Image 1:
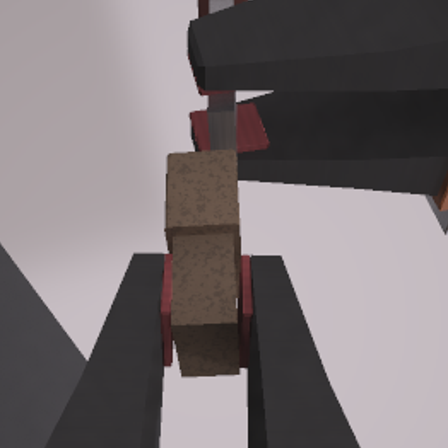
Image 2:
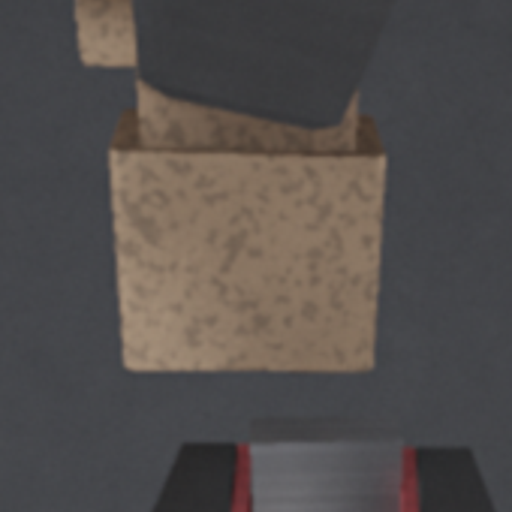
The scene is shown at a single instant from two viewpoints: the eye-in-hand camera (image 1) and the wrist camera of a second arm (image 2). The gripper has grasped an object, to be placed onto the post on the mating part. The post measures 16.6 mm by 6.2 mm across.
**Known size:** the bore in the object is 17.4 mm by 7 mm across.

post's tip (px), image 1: (222, 140)

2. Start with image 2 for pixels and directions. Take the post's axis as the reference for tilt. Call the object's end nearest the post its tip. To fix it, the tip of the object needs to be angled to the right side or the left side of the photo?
It needs to be angled to the right side.

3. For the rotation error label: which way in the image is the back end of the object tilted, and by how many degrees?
Right, 2°

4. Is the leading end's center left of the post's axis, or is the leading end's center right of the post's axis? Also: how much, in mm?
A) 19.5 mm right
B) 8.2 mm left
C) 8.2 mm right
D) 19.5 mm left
B
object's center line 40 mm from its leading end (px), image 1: (207, 332)
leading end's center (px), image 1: (205, 192)

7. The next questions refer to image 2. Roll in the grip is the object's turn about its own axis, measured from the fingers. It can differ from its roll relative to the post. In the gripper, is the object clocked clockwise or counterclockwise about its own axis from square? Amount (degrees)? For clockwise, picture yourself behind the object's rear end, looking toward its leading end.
counterclockwise, 5 degrees
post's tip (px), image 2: (325, 429)
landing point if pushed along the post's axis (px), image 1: (205, 165)
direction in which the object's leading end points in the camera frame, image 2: [-0.04, 0.83, 0.56]
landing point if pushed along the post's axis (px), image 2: (252, 412)
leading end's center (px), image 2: (249, 340)
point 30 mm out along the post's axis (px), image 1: (222, 239)
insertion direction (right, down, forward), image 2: [-0.01, 0.84, 0.54]
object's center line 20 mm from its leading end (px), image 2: (248, 156)
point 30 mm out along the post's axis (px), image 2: (325, 153)
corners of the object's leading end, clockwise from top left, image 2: (136, 310), (361, 313), (373, 373), (123, 371)

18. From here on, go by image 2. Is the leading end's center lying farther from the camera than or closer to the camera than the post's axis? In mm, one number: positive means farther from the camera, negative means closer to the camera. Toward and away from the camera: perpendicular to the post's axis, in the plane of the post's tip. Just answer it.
4.5

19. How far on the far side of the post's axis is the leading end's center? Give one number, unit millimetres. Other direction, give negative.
4.5
